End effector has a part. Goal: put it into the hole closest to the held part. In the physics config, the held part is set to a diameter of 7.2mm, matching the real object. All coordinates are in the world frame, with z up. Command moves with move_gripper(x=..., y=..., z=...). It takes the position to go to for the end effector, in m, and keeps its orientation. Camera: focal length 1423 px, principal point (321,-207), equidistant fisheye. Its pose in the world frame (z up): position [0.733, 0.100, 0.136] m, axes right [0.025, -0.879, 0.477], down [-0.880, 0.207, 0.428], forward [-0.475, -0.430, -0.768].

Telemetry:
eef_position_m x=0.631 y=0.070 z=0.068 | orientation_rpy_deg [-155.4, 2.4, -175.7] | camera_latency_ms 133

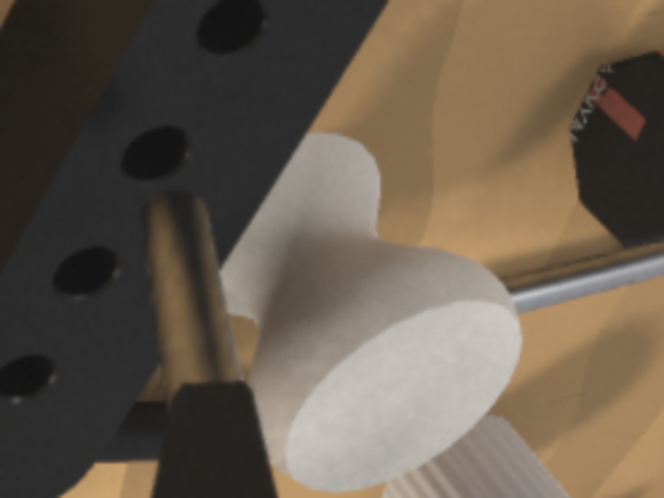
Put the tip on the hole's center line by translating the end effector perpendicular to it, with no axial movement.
move_gripper(x=0.630, y=0.068, z=0.068)
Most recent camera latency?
133 ms
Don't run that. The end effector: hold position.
move_gripper(x=0.631, y=0.070, z=0.068)
